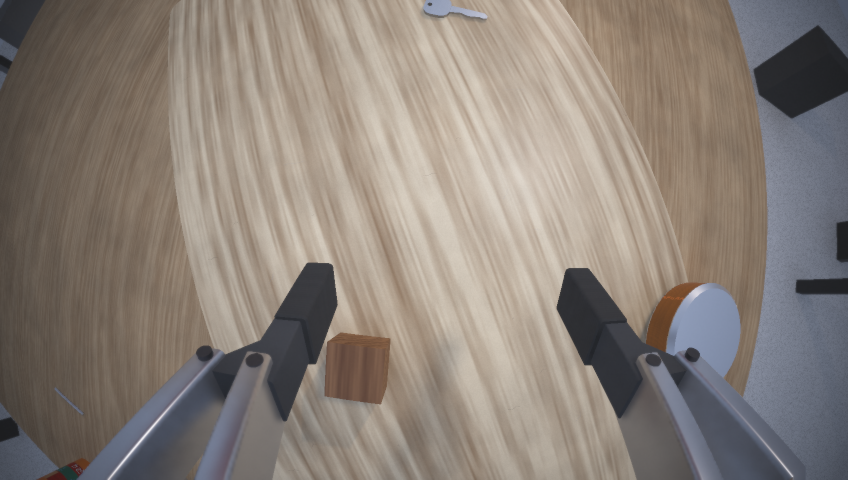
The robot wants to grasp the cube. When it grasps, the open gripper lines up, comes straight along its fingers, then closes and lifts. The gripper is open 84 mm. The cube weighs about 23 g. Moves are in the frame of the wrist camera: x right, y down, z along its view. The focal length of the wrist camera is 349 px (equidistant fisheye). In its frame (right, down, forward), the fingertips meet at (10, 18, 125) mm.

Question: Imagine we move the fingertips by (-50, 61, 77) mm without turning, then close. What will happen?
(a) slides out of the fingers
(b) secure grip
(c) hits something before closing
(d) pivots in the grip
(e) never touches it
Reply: b
